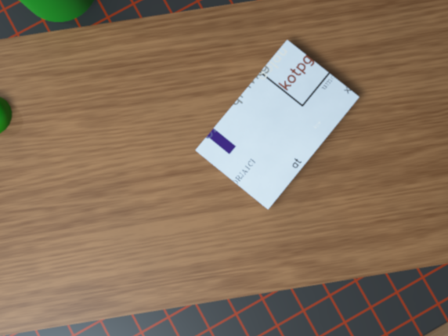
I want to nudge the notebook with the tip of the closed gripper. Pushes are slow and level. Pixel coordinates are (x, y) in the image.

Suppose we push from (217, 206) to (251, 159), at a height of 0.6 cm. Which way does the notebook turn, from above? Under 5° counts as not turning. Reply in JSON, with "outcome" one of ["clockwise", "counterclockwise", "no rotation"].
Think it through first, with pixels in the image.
In the image, it goes mostly up.
The center of mass is at (277, 124).
The push's line passes through the center of mass.
Pushing up, through the center of mass, slides it with almost no turn.
Answer: {"outcome": "no rotation"}
